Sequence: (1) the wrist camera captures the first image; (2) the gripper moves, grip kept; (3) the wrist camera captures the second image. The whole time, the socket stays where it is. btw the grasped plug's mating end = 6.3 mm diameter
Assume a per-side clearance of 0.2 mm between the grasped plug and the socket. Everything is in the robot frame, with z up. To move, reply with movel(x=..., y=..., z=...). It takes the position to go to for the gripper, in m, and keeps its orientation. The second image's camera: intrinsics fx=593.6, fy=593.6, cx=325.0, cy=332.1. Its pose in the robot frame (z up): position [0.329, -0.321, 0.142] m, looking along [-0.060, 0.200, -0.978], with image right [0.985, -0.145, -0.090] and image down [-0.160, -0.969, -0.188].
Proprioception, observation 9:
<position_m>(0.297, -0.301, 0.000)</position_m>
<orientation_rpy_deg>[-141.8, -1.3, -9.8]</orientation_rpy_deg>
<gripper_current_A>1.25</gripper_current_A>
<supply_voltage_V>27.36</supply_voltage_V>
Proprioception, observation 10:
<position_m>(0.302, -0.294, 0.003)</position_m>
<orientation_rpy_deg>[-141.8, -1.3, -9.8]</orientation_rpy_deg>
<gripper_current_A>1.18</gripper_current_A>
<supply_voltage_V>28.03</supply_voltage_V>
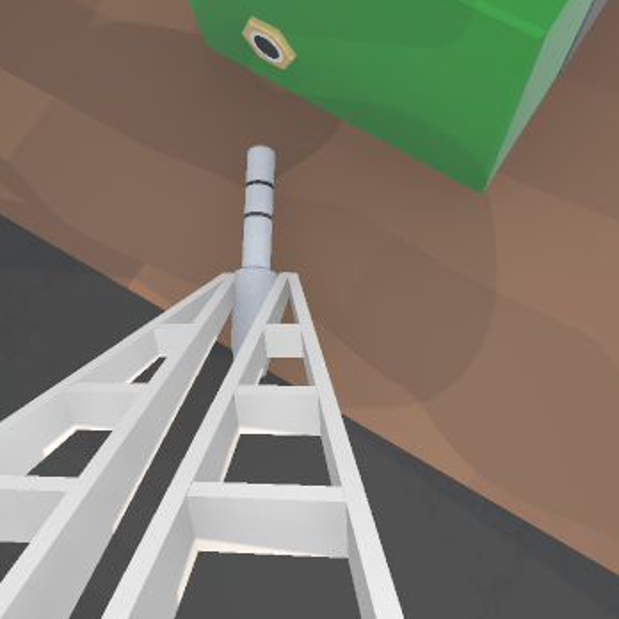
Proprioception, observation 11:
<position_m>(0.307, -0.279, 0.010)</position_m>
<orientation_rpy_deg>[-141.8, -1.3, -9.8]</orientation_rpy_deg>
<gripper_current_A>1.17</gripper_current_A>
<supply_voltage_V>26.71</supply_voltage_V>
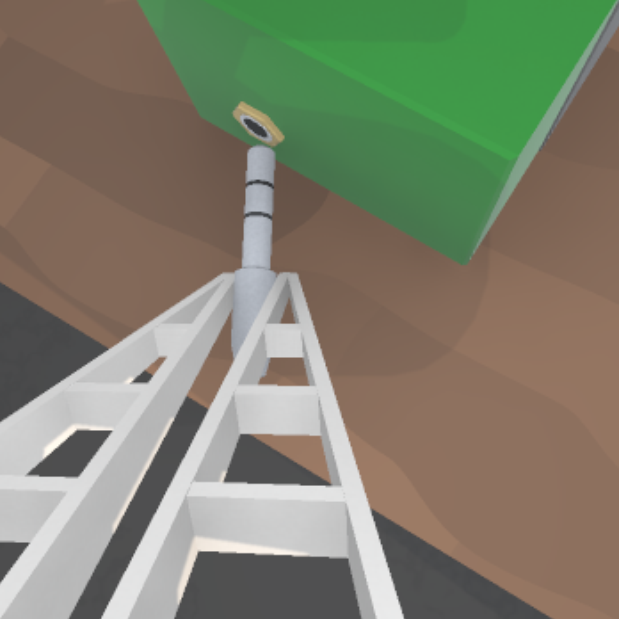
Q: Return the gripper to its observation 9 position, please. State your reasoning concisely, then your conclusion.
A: Now at (0.307, -0.279, 0.010)
Move by (-0.010, -0.022, -0.010)
x: 0.307 - 0.010 = 0.297
y: -0.279 - 0.022 = -0.301
z: 0.010 - 0.010 = 0.000
So: movel(x=0.297, y=-0.301, z=0.000)
